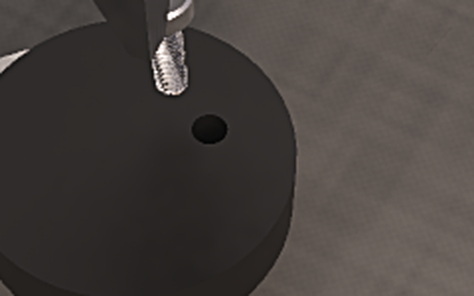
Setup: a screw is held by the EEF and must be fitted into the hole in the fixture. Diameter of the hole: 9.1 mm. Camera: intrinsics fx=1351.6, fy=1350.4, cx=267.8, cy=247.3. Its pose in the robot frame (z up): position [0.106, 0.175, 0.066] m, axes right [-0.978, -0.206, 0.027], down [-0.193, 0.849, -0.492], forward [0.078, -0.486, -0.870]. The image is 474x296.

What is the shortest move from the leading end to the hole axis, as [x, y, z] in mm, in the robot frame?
[-9.6, 1.9, 0.0]
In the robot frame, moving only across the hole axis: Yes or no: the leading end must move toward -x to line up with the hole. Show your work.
Move to the right ≈ 8.8 mm, along [-0.96, -0.26, 0.00]
Move away from the viewer ≈ -4.4 mm, along [0.26, -0.96, 0.00]
x: 8.8 × -0.96 + -4.4 × 0.26 = -9.6 mm
=> yes
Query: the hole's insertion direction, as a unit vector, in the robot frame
[0.00, 0.00, -1.00]
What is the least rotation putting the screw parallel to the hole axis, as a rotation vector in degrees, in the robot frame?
[1, -3, 0]
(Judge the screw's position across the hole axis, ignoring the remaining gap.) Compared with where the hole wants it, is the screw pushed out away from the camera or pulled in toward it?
Pushed out
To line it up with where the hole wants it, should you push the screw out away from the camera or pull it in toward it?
Pull in
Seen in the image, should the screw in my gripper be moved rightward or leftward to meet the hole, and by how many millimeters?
Rightward, 8.8 mm
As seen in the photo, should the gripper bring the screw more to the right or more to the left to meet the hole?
It should bring it more to the right.
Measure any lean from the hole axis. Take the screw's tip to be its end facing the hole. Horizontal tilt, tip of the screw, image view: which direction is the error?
Right
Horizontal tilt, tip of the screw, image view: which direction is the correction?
Left
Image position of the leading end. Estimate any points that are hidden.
(172, 82)
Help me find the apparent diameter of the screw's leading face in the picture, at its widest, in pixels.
32
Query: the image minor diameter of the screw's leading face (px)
25
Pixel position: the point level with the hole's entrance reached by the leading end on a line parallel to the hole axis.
(174, 116)
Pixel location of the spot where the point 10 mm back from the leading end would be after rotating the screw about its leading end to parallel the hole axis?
(170, 57)
